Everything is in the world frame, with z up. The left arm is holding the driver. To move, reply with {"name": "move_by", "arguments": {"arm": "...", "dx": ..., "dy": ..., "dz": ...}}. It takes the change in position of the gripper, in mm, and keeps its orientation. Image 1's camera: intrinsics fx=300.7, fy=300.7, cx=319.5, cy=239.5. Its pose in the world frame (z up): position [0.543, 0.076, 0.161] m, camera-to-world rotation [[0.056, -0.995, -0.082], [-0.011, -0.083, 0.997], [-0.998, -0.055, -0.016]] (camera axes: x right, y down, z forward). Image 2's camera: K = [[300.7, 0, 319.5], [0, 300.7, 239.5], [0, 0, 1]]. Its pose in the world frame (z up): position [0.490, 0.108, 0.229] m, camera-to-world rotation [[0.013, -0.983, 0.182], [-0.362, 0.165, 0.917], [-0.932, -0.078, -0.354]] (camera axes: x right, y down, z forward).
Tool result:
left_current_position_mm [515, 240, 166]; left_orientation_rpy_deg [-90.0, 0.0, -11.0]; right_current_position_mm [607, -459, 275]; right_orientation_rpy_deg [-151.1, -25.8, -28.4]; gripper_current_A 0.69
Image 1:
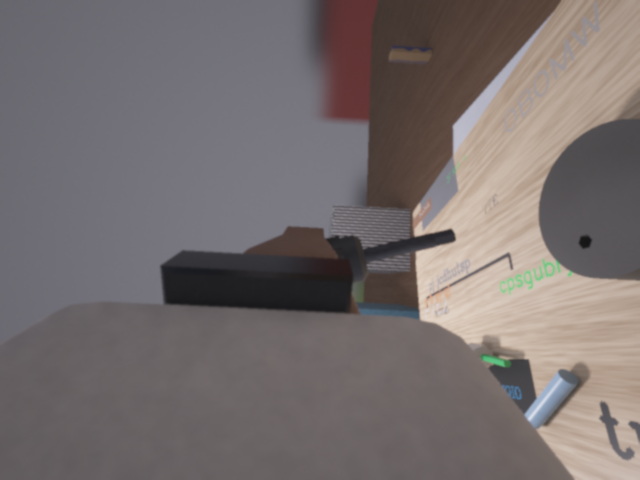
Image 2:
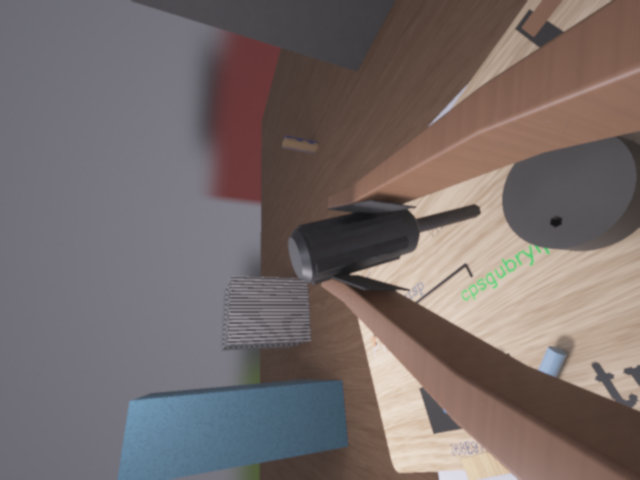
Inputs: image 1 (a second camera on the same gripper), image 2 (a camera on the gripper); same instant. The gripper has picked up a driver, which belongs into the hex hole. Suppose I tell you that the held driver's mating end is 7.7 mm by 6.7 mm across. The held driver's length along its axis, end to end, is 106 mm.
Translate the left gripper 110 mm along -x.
{"name": "move_by", "arguments": {"arm": "left", "dx": -110, "dy": 0, "dz": 0}}
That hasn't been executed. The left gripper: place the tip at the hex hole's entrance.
{"name": "move_by", "arguments": {"arm": "left", "dx": 1, "dy": 0, "dz": -67}}
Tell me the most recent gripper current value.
0.69 A
